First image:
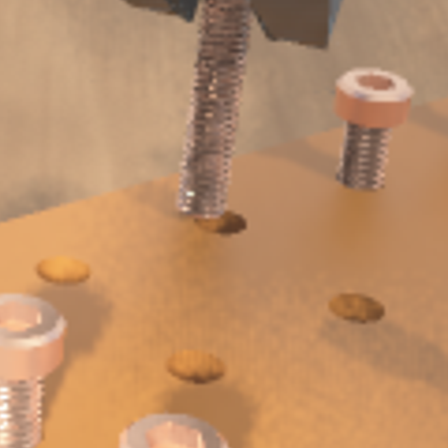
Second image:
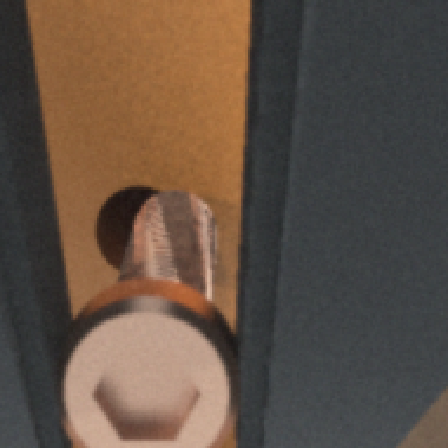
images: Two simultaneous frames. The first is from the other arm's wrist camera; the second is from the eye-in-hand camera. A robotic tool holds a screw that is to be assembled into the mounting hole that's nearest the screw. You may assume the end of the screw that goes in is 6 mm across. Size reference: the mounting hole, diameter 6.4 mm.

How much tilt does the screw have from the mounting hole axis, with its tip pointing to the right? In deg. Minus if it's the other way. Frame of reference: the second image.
1

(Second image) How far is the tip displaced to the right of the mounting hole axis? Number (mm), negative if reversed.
2.6

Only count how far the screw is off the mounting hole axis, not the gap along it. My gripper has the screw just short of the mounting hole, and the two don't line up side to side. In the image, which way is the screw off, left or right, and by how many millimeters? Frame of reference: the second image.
Right, 2.6 mm

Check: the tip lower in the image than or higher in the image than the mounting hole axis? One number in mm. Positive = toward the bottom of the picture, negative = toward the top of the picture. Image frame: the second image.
-0.3
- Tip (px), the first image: [200, 208]
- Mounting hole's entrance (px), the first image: [220, 222]
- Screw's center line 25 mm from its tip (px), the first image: [227, 8]
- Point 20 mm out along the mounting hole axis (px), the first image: [239, 64]
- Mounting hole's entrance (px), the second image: [139, 232]
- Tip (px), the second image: [175, 231]
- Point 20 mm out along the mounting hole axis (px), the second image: [125, 308]
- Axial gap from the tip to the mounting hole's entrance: 1.2 mm
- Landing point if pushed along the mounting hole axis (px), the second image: [175, 228]
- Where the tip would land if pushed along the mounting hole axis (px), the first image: [199, 217]
